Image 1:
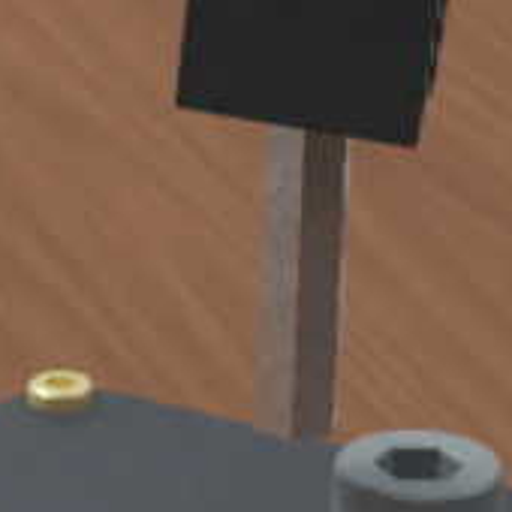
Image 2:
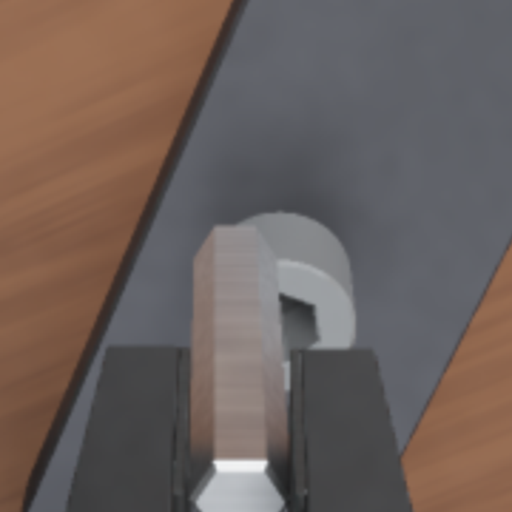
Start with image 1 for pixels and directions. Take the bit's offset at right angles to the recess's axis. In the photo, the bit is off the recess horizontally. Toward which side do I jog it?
The right side
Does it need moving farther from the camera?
Yes.
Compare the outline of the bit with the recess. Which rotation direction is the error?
Counterclockwise
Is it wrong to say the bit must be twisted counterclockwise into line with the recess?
Yes
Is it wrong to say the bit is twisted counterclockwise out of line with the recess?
No
